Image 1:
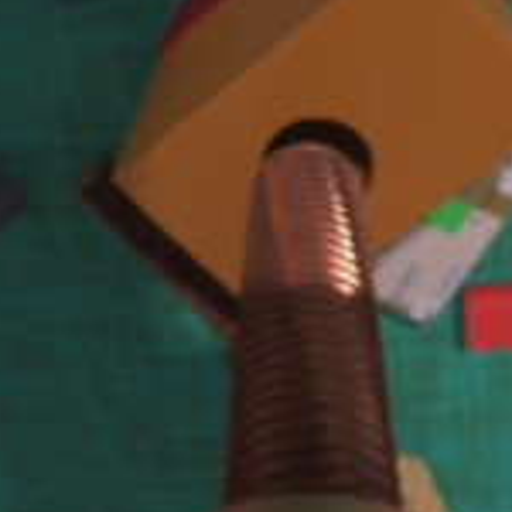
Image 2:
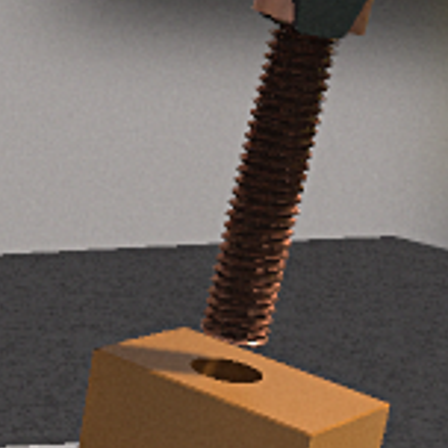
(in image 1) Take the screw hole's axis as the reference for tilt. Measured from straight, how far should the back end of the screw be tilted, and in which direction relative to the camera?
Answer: 2°, away from the camera

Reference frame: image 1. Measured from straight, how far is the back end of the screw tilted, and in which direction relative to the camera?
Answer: 2°, toward the camera

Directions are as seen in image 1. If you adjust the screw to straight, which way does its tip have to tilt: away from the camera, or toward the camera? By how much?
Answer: Toward the camera, 2 degrees

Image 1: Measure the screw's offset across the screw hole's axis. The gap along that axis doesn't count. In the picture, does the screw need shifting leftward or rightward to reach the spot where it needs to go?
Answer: It needs shifting rightward.

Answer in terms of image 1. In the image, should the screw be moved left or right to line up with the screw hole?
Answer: Right
